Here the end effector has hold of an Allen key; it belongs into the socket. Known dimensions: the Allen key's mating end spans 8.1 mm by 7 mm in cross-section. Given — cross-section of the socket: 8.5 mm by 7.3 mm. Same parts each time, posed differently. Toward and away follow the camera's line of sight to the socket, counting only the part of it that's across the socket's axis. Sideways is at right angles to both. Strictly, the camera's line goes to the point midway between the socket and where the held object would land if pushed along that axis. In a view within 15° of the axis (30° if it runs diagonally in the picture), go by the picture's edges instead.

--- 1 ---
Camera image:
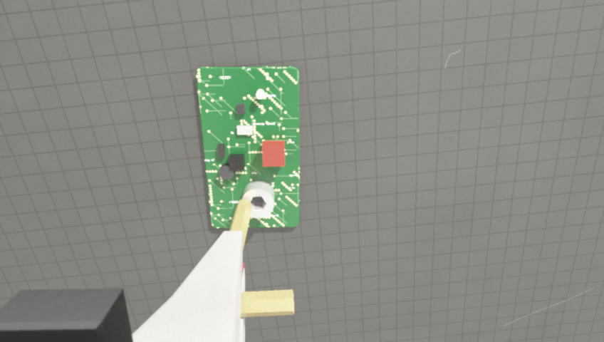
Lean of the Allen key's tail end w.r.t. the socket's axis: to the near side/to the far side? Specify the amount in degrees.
0°

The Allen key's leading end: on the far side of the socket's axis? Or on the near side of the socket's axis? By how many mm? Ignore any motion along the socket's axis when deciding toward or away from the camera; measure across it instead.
1.3 mm to the far side

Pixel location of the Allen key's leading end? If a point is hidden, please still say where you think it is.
(244,205)

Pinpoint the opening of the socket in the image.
(257,203)

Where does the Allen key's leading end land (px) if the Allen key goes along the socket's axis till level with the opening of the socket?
(244,204)

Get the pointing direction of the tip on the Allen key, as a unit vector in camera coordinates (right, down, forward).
[-0.02, -0.39, 0.92]

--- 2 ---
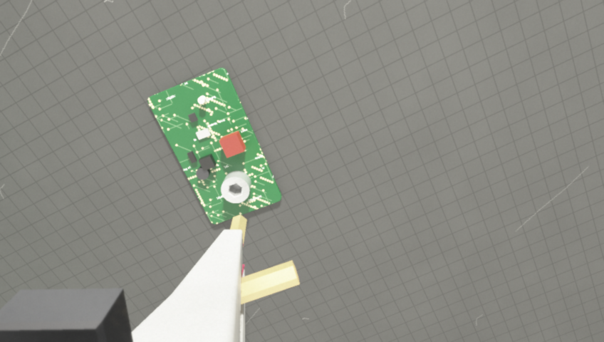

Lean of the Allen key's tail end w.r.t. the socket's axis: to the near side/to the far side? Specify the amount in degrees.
8° to the near side

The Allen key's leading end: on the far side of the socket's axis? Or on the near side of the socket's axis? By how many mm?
1.2 mm to the far side

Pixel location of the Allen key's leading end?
(239,221)

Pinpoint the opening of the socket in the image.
(235,190)

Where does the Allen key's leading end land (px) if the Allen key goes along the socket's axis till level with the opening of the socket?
(246,195)

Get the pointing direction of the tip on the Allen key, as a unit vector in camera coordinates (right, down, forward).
[-0.09, -0.22, 0.97]

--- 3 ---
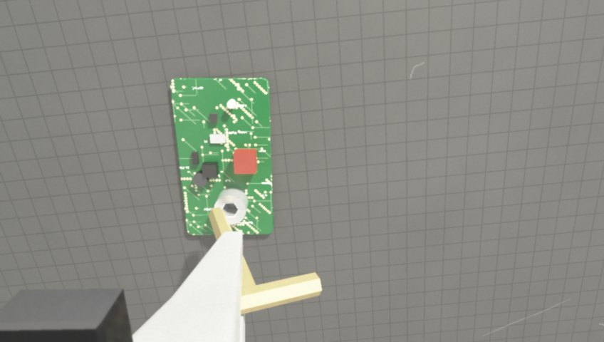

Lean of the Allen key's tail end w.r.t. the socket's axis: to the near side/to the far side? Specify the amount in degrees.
8° to the near side

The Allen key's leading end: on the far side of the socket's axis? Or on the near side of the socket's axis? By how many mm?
0.1 mm to the near side

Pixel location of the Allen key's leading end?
(216,213)

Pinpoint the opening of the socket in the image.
(229,210)

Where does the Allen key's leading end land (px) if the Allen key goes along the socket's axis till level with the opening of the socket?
(219,206)

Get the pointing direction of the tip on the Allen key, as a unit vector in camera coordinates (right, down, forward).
[-0.35, -0.31, 0.88]

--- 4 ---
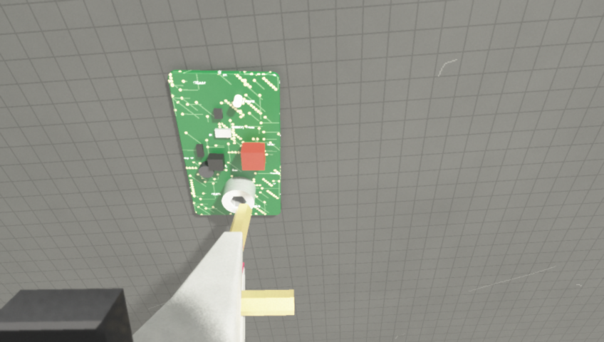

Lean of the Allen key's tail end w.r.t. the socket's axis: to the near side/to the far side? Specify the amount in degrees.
18° to the near side

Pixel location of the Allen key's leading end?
(244,209)

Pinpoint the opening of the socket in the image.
(238,202)

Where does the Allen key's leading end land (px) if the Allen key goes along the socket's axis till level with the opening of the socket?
(245,202)

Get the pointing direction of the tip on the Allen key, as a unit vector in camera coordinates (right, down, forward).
[-0.02, -0.35, 0.94]

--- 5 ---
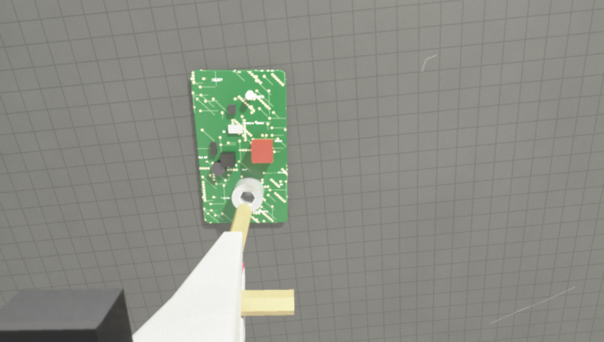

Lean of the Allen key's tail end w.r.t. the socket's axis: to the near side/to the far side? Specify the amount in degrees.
0°

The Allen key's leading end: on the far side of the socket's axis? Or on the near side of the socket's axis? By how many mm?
0.0 mm

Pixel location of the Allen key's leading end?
(244,209)

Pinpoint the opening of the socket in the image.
(247,198)

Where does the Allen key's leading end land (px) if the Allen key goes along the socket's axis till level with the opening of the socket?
(247,198)

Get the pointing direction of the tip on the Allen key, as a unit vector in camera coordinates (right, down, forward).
[-0.02, -0.35, 0.94]

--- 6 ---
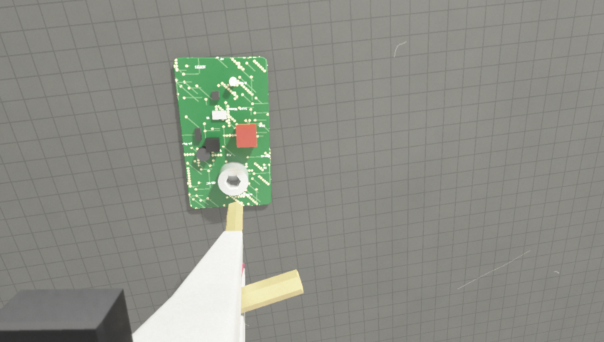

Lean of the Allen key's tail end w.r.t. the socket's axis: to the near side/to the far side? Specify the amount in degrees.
0°

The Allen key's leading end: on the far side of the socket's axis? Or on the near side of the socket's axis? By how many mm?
3.7 mm to the far side

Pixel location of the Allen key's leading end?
(235,208)

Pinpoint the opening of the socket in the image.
(233,182)

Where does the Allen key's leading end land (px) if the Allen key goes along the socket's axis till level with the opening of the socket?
(236,188)

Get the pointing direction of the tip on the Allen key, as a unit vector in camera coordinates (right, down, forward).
[-0.13, -0.36, 0.92]

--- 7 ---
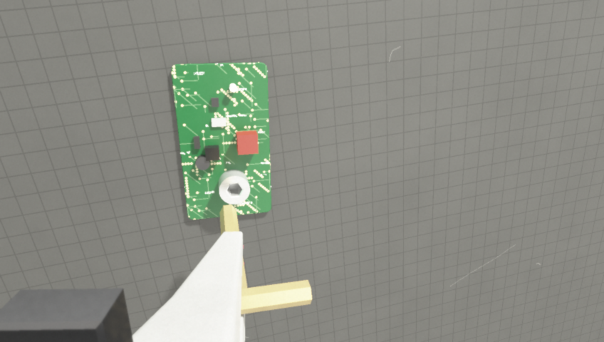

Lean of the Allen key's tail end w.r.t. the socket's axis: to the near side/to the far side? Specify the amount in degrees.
0°

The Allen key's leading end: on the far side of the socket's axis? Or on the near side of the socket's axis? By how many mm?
2.9 mm to the far side

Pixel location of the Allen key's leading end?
(227,211)

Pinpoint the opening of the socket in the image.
(234,190)

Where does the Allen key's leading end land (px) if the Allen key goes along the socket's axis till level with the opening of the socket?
(226,196)

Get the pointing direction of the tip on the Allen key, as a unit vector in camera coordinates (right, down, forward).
[-0.22, -0.33, 0.92]

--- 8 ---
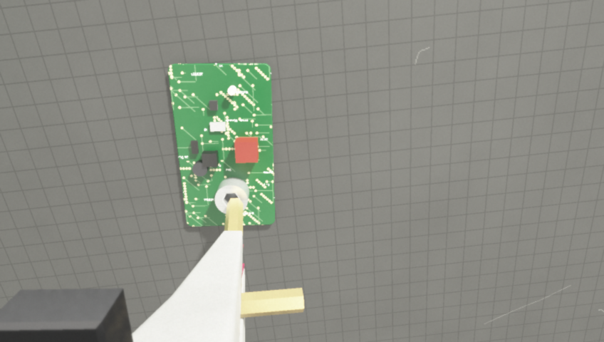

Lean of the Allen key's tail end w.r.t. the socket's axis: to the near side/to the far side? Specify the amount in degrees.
1° to the far side

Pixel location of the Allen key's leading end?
(235,204)

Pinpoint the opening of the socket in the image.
(231,200)

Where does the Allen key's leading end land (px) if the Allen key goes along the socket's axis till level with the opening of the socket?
(235,201)

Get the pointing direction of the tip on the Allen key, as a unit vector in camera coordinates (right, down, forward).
[-0.13, -0.41, 0.90]
